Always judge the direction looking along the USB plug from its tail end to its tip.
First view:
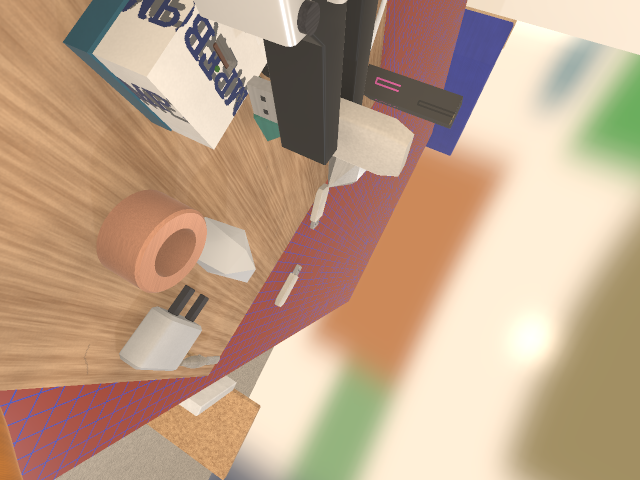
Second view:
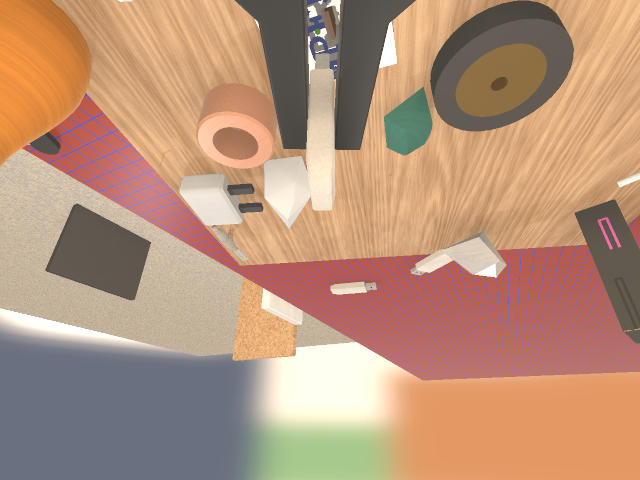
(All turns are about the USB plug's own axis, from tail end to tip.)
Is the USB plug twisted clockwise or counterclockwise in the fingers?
counterclockwise
